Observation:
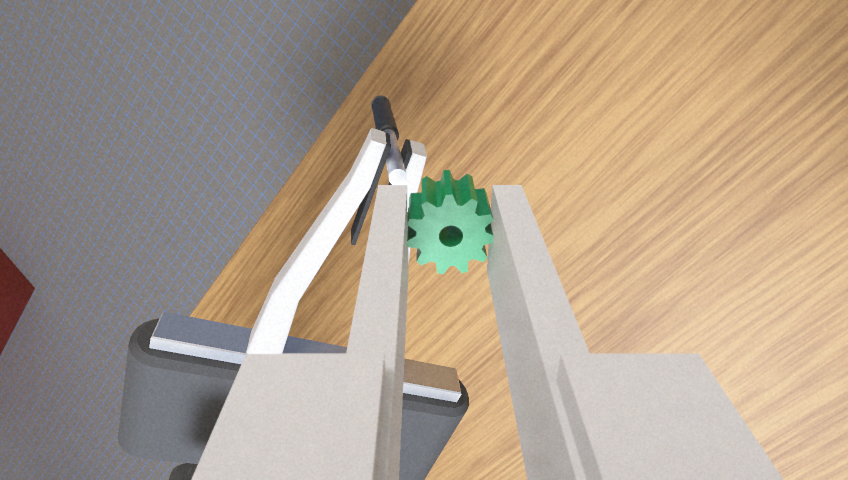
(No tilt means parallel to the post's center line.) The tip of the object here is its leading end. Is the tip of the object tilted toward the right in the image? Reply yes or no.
yes

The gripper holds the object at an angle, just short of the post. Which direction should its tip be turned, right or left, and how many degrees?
Left, 7 degrees

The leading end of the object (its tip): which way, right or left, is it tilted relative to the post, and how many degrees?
Right, 7°

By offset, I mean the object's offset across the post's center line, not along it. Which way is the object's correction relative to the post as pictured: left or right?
Left
